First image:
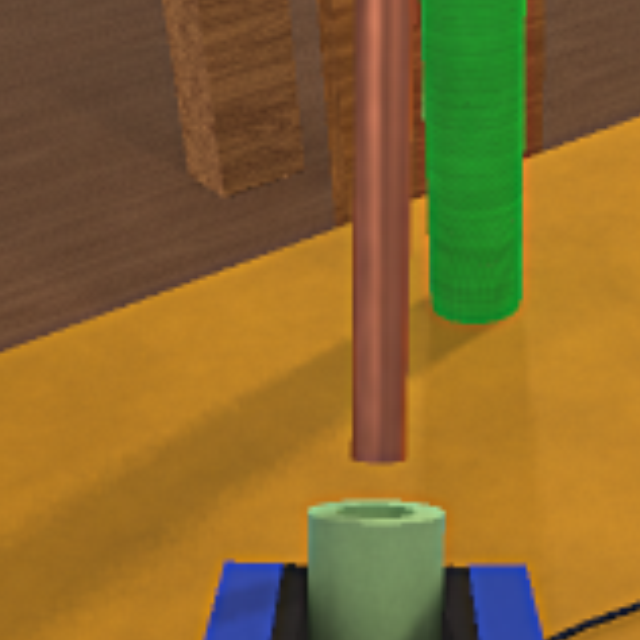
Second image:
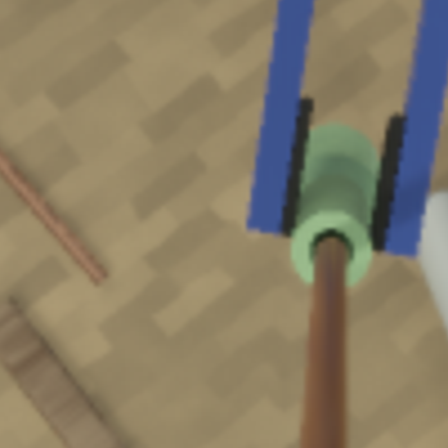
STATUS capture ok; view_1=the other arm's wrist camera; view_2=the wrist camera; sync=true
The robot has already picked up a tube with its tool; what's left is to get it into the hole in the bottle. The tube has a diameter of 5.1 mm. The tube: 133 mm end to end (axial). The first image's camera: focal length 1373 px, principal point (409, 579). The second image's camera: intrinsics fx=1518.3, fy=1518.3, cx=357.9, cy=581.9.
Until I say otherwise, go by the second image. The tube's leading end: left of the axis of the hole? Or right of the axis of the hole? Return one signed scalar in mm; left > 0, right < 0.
0.0
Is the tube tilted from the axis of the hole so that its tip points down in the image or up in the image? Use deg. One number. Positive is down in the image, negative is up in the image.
0
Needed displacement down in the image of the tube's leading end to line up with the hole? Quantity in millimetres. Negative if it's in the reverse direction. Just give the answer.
0.9
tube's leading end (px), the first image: (378, 459)
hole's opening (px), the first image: (376, 511)
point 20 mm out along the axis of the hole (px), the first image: (379, 292)
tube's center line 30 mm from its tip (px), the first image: (383, 116)
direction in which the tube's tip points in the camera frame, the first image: [-0.02, 0.98, 0.22]
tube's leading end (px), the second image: (331, 253)
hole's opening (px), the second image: (331, 252)
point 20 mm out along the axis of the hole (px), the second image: (330, 284)
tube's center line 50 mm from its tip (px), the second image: (327, 347)
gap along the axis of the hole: 5.0 mm
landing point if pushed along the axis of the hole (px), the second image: (331, 246)
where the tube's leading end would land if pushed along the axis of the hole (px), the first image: (378, 513)
